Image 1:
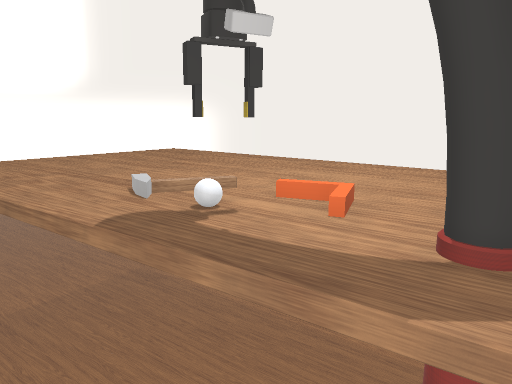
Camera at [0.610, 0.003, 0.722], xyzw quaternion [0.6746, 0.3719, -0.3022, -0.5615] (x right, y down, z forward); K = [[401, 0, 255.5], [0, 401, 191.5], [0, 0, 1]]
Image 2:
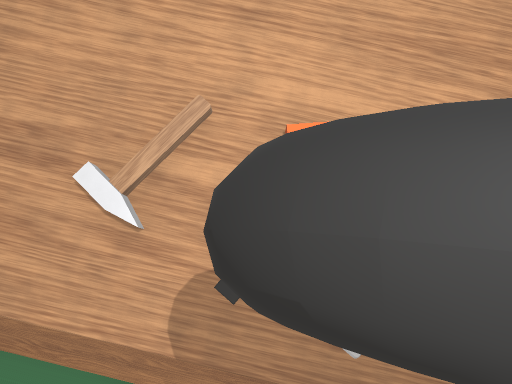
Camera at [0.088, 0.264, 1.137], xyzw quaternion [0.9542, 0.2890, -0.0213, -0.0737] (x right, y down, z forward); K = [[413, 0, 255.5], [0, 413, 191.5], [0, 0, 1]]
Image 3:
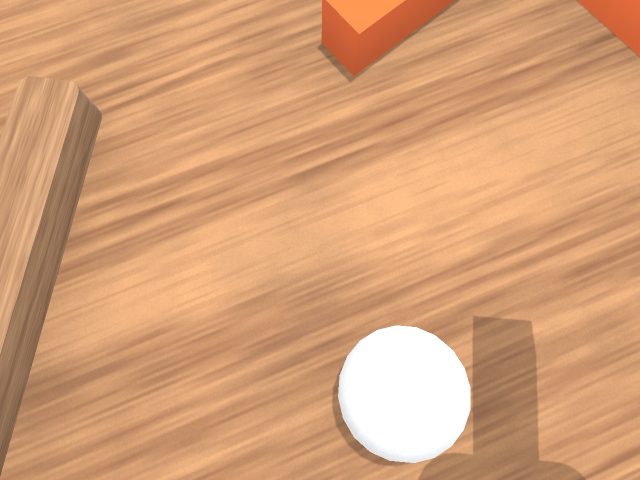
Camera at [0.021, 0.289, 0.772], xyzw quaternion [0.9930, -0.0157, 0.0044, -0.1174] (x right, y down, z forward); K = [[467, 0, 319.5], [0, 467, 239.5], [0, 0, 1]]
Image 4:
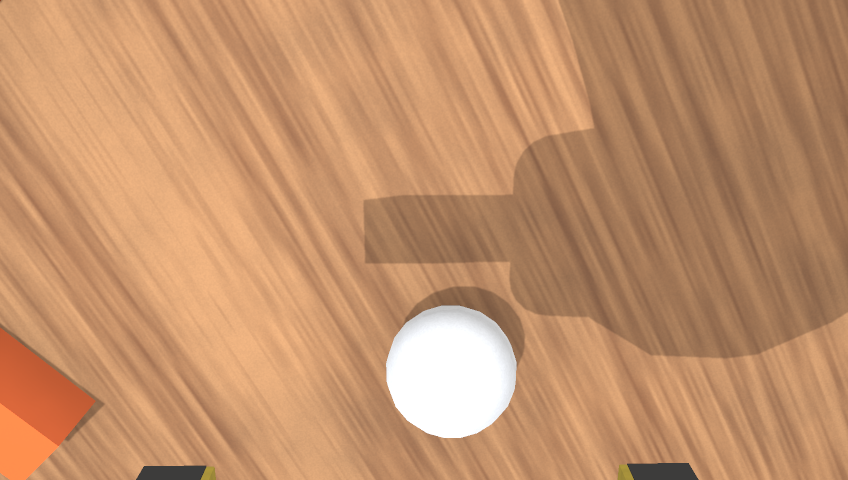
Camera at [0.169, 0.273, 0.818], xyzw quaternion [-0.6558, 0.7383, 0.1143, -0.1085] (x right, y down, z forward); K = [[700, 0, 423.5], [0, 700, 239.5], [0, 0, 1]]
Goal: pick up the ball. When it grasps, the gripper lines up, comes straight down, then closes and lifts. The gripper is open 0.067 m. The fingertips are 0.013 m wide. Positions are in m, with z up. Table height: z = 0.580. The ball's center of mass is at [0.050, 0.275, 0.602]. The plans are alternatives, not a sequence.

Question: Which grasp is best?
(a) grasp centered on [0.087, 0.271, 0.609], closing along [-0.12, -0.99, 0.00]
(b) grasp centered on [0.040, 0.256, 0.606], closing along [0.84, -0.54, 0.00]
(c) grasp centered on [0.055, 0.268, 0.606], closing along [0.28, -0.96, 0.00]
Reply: (c)

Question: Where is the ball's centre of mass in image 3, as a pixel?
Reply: [402, 391]
